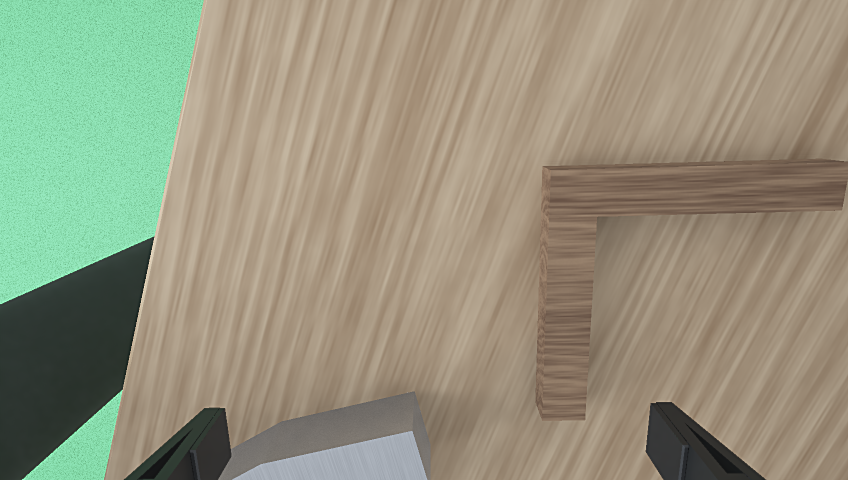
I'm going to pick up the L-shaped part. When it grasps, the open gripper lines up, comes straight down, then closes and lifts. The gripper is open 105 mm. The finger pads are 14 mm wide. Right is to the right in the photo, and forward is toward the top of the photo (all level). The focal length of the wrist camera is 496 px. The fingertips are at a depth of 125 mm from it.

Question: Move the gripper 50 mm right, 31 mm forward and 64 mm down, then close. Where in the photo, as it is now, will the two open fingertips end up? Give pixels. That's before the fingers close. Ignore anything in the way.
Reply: [426, 248] and [721, 243]

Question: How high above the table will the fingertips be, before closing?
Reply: 5 mm

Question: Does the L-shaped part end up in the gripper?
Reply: Yes.

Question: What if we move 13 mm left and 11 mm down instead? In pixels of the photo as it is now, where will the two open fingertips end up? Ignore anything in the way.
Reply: [197, 405] and [580, 400]

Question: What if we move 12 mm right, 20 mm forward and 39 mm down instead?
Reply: [308, 301] and [640, 296]

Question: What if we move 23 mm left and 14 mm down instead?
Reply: [167, 401] and [543, 396]

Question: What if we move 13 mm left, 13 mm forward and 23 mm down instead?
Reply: [210, 344] and [572, 339]

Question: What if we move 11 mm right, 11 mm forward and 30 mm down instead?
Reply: [299, 337] and [644, 332]

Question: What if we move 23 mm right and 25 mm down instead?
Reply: [336, 381] and [688, 376]
